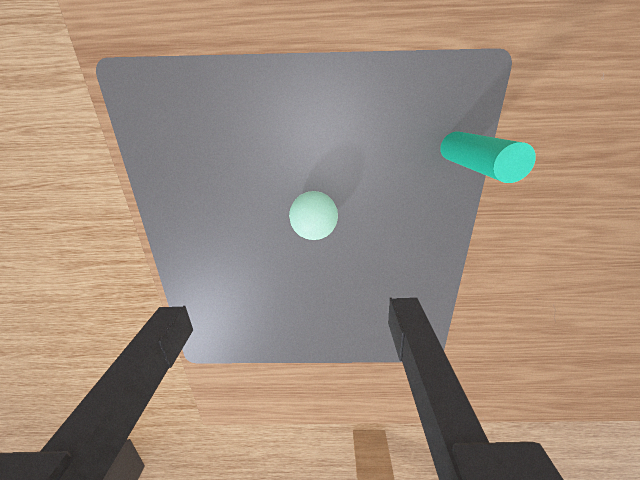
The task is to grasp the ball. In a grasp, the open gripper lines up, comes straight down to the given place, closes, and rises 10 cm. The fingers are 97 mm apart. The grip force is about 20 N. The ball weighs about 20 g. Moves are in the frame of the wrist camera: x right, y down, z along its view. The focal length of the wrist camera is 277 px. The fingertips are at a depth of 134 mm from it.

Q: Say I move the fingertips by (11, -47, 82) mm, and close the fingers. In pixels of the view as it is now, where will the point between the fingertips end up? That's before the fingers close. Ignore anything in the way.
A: (314, 225)

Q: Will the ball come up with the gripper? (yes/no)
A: no

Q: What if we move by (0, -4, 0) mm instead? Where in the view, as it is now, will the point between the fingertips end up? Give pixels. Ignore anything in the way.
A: (288, 305)

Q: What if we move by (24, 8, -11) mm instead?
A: (339, 338)

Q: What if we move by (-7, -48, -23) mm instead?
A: (264, 210)

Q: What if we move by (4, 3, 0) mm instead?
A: (296, 320)
